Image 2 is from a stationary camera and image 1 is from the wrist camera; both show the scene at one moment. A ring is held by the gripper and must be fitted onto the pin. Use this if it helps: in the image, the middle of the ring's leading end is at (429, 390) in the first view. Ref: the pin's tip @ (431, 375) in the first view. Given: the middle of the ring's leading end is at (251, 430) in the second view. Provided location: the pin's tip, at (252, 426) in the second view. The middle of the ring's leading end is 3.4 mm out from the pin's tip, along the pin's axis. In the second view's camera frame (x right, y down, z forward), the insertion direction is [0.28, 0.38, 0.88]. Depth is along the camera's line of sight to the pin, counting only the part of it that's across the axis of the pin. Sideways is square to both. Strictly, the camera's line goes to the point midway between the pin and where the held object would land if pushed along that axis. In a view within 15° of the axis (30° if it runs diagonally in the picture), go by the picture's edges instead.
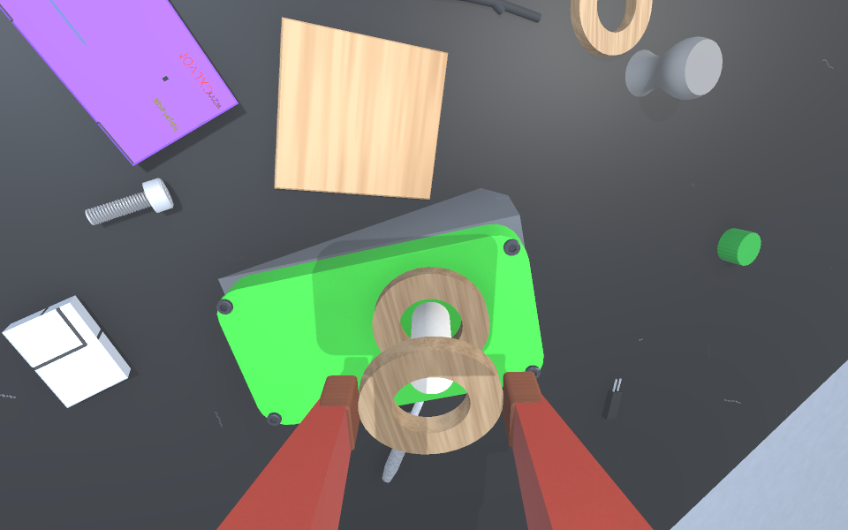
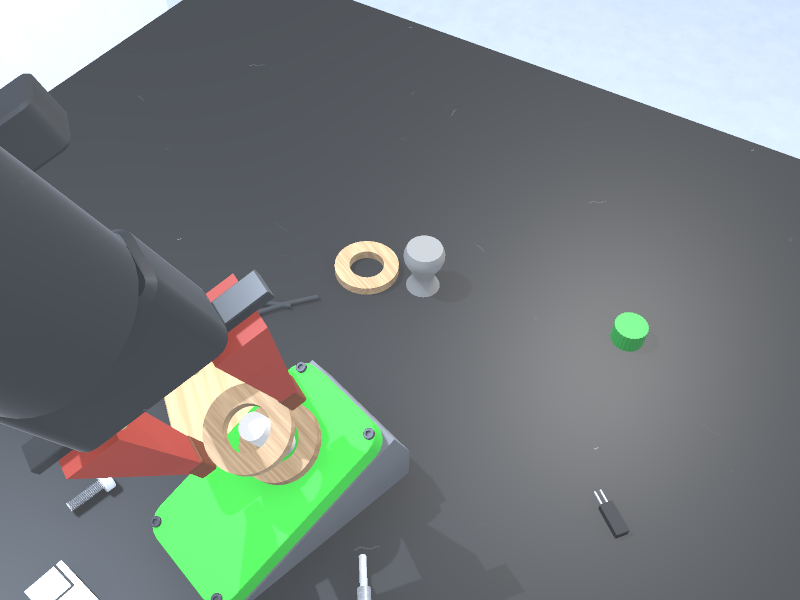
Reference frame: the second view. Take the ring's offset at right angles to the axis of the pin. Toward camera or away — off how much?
2.6 mm toward the camera.
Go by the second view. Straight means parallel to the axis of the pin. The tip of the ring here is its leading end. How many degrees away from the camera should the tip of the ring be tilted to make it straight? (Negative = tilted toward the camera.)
-9°
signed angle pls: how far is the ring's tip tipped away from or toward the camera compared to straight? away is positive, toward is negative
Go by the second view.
+9°
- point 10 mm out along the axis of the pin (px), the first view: (431, 395)
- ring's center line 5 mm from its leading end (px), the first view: (431, 402)
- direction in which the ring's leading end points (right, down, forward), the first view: [-0.06, -0.51, 0.86]
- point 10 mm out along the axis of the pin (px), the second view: (242, 421)
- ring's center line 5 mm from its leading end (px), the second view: (247, 428)
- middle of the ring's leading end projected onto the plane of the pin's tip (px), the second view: (254, 432)
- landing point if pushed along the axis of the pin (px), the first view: (429, 383)
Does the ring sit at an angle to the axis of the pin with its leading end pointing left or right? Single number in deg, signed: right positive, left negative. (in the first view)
-4
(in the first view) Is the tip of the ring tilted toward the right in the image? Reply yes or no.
no
